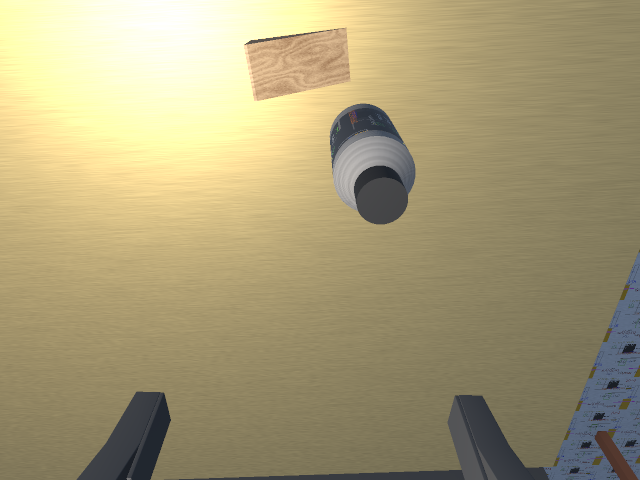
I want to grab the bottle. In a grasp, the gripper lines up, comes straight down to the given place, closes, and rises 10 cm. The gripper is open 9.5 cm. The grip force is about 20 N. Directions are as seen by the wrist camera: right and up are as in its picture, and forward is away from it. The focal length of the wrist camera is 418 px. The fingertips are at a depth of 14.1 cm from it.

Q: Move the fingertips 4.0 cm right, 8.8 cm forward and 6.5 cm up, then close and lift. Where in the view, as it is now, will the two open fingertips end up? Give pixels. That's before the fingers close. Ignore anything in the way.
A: [301, 222] and [474, 225]

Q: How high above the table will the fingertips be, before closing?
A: 12.6 cm

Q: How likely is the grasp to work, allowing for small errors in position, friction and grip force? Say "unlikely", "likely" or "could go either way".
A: unlikely

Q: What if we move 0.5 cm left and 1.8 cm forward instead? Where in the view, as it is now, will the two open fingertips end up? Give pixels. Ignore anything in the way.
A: [171, 386] and [421, 389]

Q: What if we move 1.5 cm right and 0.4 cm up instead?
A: [213, 393] and [495, 396]
